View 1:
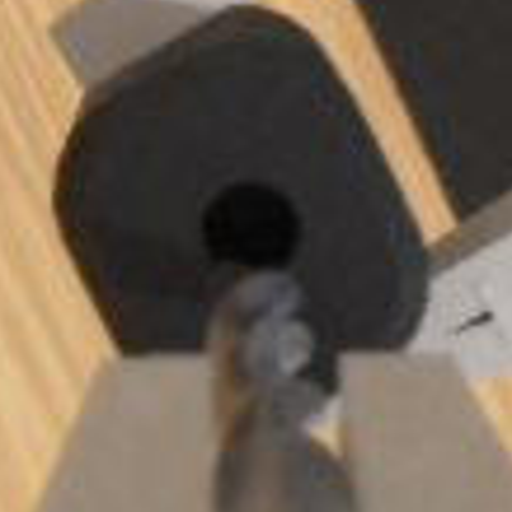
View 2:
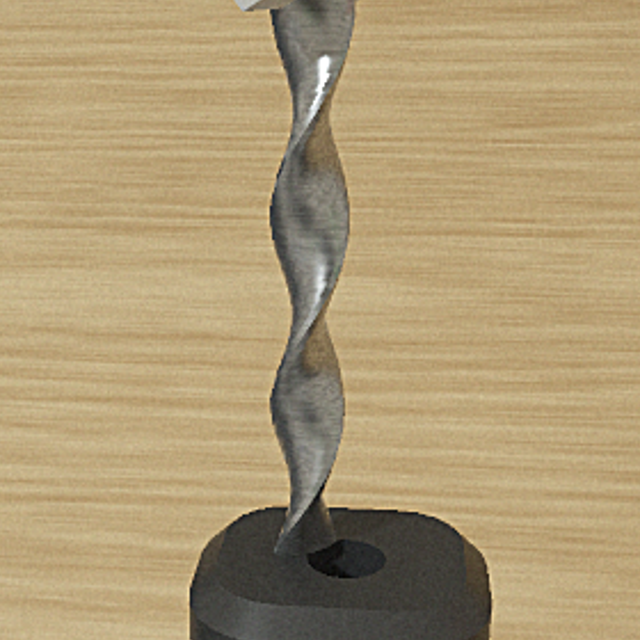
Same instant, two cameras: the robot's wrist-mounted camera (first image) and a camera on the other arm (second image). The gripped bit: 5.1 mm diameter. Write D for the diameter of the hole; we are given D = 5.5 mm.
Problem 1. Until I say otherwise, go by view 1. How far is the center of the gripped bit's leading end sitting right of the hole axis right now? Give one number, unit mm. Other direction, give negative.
0.1
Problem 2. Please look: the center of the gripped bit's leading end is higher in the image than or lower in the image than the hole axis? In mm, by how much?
lower, 3.3 mm
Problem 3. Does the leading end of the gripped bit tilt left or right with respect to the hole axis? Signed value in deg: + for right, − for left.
0.0
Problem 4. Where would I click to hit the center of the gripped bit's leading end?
[251, 290]
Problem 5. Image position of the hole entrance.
[250, 231]
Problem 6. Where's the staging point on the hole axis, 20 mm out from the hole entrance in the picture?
[261, 301]
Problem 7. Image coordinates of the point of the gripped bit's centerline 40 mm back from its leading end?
[278, 485]
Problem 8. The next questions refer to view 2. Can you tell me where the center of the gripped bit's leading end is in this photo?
[305, 545]
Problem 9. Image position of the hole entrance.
[346, 558]
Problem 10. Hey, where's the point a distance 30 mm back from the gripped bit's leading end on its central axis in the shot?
[311, 110]
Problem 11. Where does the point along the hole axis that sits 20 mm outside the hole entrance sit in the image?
[354, 280]
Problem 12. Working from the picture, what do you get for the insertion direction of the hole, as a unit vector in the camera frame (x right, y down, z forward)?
[-0.01, 0.92, 0.40]
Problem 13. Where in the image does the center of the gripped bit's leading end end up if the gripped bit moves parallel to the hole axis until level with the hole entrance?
[305, 547]
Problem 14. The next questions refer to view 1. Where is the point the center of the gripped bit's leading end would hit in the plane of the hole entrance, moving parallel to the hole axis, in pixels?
[251, 290]
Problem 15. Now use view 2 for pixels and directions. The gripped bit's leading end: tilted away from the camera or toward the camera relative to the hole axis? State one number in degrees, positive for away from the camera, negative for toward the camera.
0.0
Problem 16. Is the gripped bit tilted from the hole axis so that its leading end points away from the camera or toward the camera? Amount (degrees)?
0.0°
